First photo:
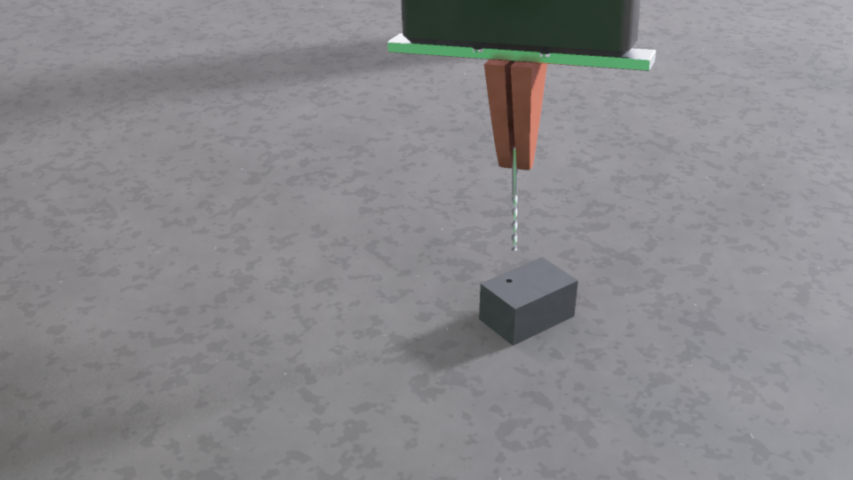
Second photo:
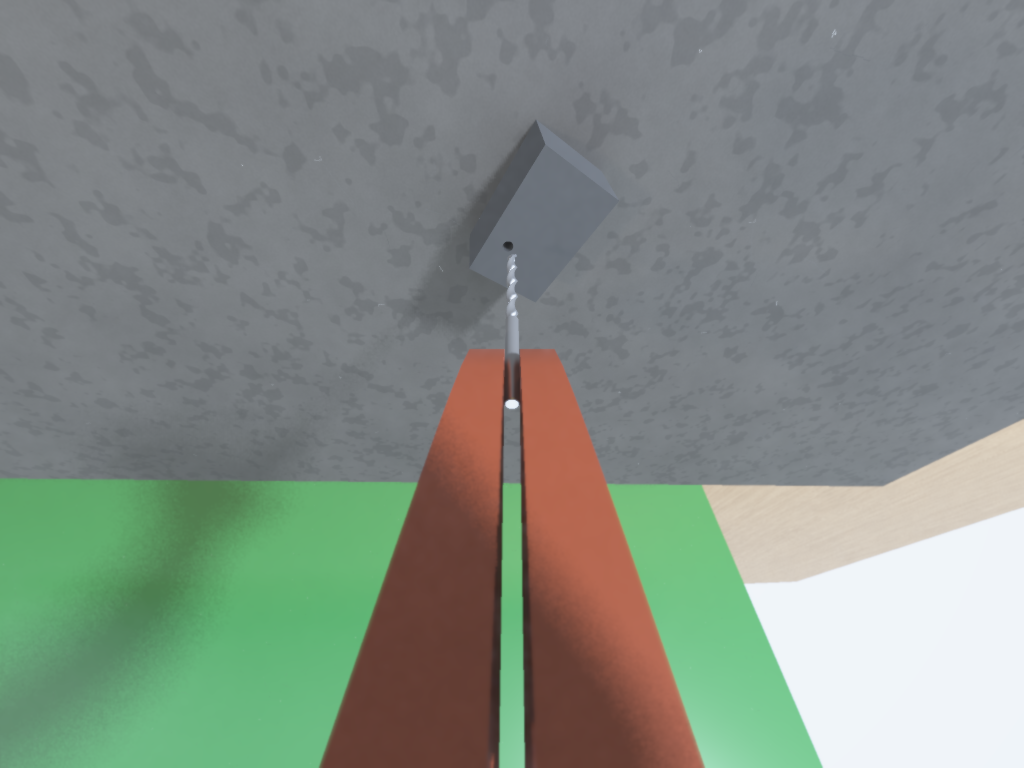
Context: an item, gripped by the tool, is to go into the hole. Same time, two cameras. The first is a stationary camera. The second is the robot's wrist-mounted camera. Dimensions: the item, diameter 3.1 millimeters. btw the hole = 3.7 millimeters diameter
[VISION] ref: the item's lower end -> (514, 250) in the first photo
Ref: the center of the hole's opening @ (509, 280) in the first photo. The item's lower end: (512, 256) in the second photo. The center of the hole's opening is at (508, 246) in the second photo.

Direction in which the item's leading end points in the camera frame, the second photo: [0.00, -0.71, 0.71]
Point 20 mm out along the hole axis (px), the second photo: (511, 279)
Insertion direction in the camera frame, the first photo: [0.00, 0.85, 0.53]
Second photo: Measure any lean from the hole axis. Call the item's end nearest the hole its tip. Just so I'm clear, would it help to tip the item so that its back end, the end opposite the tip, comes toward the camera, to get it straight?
No
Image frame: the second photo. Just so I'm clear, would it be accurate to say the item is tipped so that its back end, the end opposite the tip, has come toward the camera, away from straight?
Yes
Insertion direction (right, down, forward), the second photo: [-0.07, -0.76, 0.65]
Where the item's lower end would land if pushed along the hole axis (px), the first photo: (512, 275)
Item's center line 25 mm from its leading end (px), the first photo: (514, 208)
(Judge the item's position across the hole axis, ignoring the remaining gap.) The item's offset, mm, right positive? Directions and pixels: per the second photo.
0.9 mm
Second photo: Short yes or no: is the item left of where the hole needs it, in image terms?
No
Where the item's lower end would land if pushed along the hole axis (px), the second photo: (508, 229)
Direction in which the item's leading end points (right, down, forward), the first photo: [0.03, 0.89, 0.45]
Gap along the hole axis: 1.69 cm
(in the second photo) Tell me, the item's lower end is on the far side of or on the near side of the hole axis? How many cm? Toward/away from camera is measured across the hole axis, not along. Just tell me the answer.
Near side, 0.59 cm
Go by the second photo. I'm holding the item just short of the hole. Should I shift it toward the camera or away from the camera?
I should shift it away from the camera.
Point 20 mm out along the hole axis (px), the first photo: (510, 250)
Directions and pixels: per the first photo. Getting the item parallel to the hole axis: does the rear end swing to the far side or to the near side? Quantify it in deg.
Near side, 5.3°
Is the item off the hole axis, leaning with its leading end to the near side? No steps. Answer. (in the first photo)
Yes
